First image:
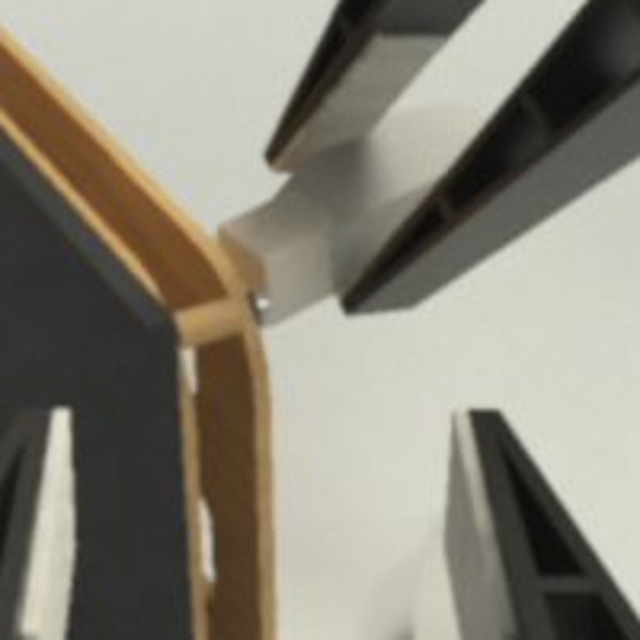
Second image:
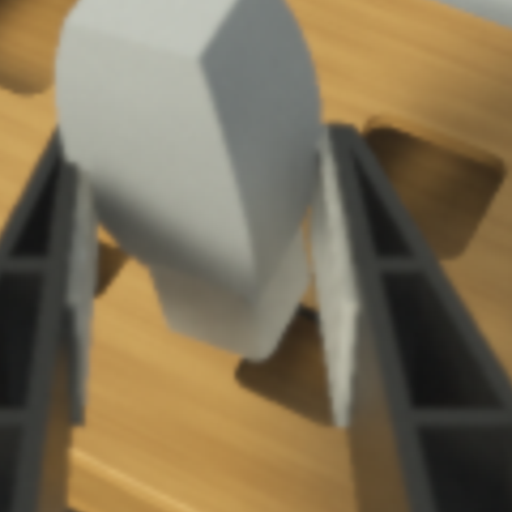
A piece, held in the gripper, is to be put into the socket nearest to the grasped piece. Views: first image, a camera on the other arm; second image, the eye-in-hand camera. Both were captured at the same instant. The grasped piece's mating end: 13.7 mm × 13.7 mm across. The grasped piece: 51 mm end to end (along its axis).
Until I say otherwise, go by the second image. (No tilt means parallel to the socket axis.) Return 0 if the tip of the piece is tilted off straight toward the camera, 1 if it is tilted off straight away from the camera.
1

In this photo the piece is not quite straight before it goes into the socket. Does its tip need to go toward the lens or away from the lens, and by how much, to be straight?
Toward the lens, 2°

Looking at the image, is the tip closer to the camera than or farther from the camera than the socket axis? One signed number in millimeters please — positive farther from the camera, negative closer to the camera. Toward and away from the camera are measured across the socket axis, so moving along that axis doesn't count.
-1.4

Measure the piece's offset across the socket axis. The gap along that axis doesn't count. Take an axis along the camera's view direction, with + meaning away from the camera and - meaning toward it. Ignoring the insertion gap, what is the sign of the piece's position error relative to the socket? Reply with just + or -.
-

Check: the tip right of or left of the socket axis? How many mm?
left, 8.9 mm

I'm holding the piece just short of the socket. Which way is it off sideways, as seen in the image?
Left.

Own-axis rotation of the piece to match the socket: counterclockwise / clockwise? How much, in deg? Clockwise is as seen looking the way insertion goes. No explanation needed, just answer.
clockwise, 1 degree

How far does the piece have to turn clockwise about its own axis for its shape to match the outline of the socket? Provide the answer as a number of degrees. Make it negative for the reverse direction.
+1

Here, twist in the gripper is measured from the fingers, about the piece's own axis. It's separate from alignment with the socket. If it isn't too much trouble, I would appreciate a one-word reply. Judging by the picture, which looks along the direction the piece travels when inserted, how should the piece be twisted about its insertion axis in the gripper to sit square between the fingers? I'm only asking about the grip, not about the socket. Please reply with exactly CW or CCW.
CCW

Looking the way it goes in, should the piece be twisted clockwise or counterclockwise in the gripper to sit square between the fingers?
It should be twisted counterclockwise in the gripper.
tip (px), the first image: (243,277)
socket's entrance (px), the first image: (189,350)
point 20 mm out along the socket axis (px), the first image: (306,314)
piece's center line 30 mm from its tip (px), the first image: (395,200)
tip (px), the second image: (238,301)
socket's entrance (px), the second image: (308,361)
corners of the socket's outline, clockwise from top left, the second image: (282,294), (388,342), (337,433), (227,381)
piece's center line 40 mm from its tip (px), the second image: (180,72)
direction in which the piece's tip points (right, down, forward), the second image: [0.17, 0.64, 0.75]
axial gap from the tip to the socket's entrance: 13.1 mm
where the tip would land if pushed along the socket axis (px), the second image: (235,363)
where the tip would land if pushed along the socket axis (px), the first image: (166,299)
